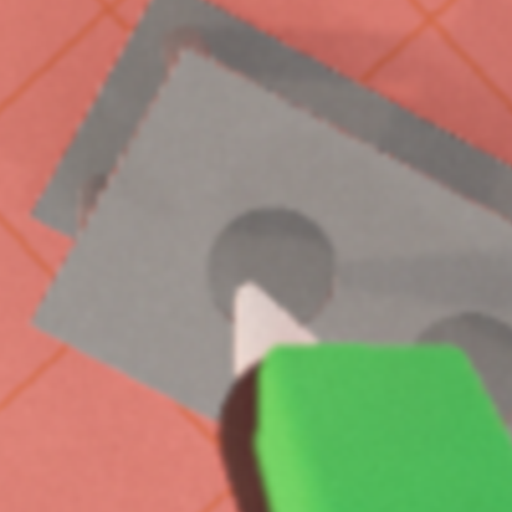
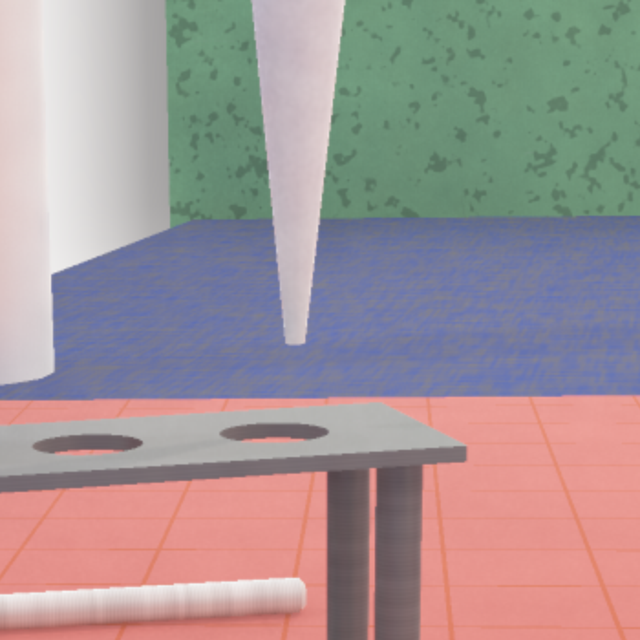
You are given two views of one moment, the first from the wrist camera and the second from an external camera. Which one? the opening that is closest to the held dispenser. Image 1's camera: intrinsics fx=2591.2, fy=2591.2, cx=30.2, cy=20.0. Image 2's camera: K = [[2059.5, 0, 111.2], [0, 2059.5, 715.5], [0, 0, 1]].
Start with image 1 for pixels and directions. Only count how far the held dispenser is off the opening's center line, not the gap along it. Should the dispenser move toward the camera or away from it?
away

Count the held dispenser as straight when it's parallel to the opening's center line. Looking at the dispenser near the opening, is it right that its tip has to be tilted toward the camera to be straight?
Yes

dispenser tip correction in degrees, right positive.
2

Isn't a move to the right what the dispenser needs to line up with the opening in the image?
Yes
